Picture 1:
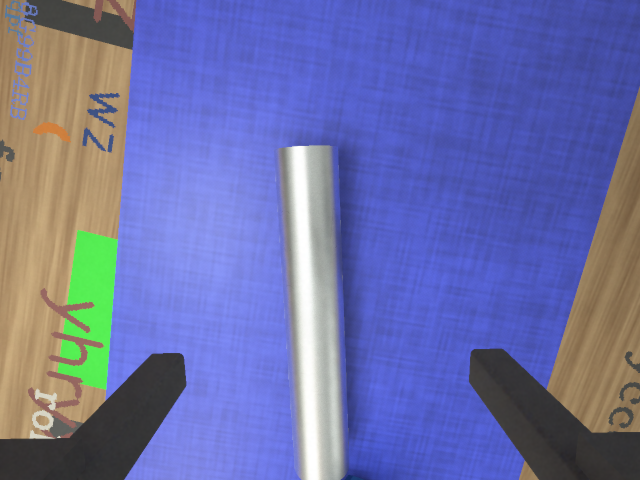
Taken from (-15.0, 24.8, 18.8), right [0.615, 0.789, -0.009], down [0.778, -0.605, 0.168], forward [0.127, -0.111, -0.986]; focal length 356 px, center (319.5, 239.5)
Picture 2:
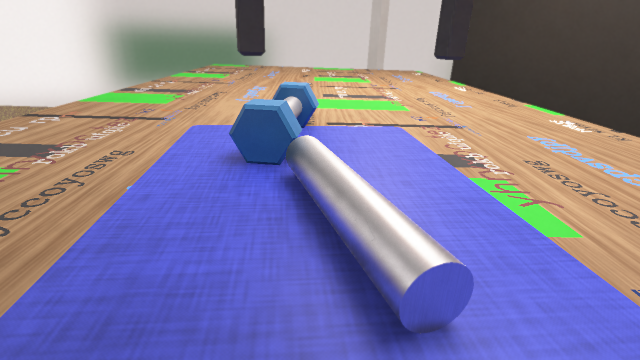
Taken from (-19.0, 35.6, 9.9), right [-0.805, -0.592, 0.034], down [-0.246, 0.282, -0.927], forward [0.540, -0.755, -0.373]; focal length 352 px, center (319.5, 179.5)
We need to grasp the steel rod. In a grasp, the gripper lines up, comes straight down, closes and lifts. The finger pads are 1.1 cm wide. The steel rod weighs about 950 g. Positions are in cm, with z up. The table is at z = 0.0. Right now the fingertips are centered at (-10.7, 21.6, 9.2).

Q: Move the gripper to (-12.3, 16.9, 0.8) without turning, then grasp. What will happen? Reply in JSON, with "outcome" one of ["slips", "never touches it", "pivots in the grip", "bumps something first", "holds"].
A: {"outcome": "bumps something first"}
